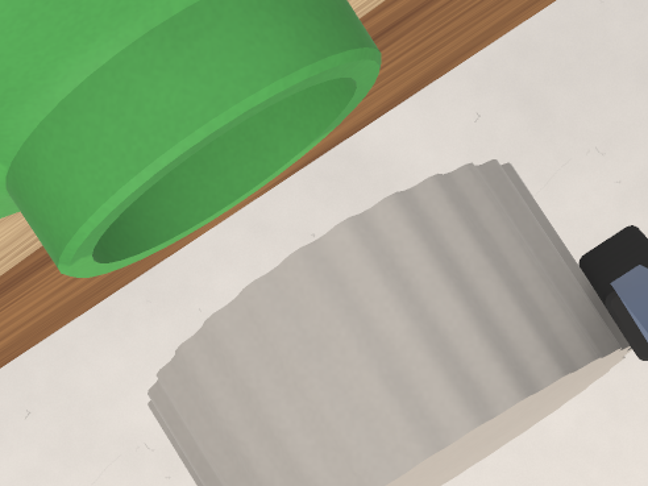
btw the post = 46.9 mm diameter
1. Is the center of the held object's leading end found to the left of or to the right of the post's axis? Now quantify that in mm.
2.9 mm right
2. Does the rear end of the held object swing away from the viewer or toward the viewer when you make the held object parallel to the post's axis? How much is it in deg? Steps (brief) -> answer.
If it were straight, the held object would be seen about 86° from end-on
It's seen about 77° from end-on
Its rear end leans 86 - 77 = 9° toward the viewer, so its leading end points away from the viewer
Answer: 9° away
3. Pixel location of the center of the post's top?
(225, 174)
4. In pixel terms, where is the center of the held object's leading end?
(332, 295)
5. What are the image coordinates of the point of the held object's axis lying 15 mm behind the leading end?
(397, 397)
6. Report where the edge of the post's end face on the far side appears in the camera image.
(243, 200)
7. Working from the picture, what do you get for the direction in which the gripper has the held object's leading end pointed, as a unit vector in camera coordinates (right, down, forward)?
[-0.53, -0.84, 0.10]
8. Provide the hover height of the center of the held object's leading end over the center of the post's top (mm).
19.5
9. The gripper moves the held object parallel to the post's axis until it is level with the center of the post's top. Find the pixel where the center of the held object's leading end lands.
(244, 160)
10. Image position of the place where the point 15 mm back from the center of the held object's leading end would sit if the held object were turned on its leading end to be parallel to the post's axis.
(398, 398)
